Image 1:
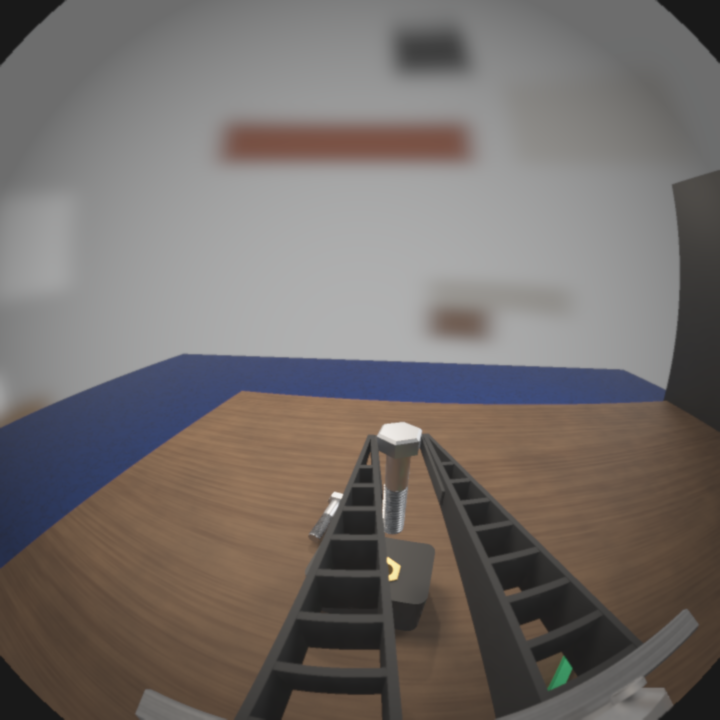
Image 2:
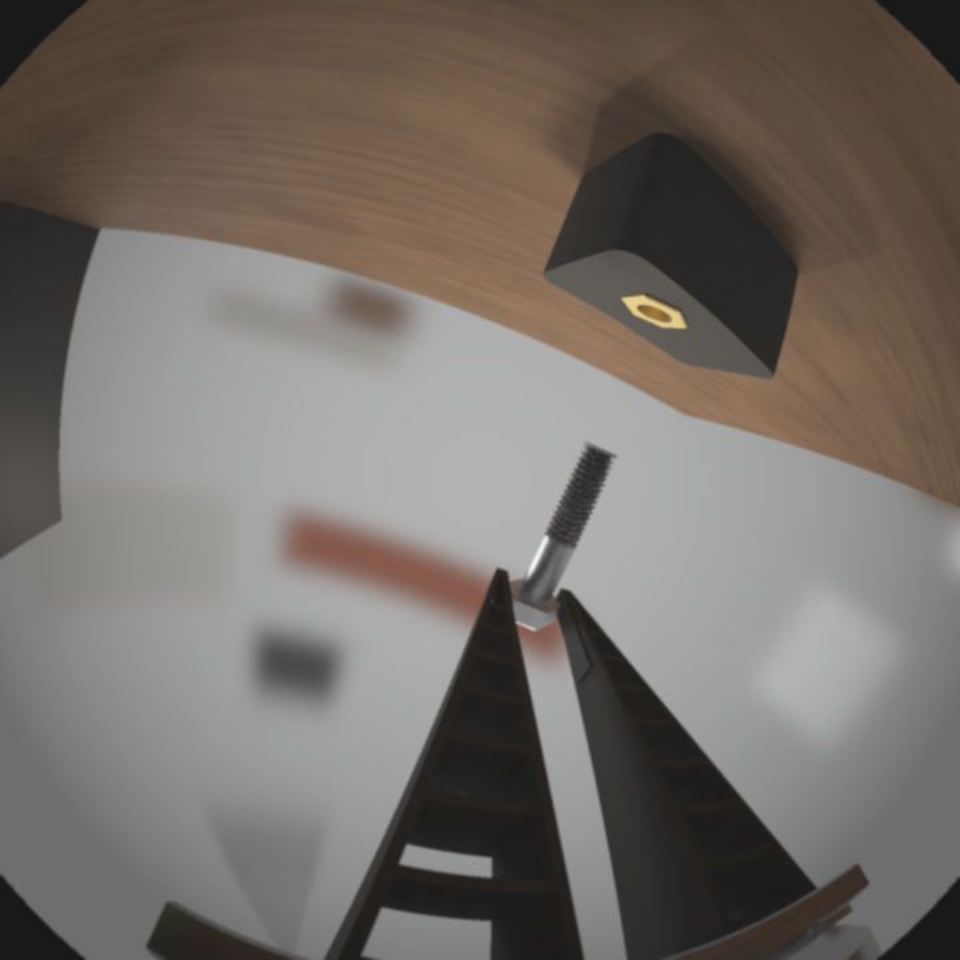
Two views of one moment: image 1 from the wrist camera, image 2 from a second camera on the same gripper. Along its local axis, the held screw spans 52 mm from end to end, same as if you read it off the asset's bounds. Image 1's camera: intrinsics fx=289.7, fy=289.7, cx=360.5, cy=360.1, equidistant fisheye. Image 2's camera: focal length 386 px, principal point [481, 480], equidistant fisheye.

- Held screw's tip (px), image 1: [392, 527]
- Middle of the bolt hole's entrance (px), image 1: [384, 569]
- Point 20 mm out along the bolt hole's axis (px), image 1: [385, 548]
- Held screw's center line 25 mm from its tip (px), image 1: [396, 487]
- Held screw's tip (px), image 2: [601, 448]
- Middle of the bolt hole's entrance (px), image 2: [654, 313]
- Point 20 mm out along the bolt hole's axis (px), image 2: [631, 378]
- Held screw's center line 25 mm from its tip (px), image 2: [563, 533]
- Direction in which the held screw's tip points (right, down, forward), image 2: [0.36, -0.91, -0.22]
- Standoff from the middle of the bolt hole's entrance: 41 mm
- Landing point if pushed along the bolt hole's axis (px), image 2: [654, 308]
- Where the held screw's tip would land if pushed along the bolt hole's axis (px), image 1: [387, 574]
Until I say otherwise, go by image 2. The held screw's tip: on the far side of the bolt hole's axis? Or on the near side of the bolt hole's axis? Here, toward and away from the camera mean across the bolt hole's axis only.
Near side
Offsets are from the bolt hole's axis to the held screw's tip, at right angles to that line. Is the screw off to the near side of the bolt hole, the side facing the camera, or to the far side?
near
